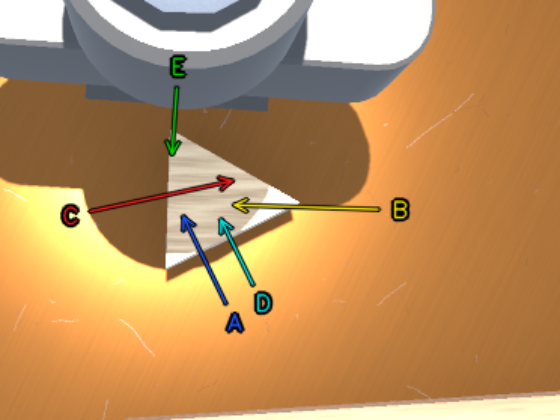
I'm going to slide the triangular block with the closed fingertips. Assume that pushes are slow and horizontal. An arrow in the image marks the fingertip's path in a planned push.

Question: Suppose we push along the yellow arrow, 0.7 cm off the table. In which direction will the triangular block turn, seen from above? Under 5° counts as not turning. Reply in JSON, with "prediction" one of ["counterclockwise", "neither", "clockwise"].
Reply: {"prediction": "neither"}
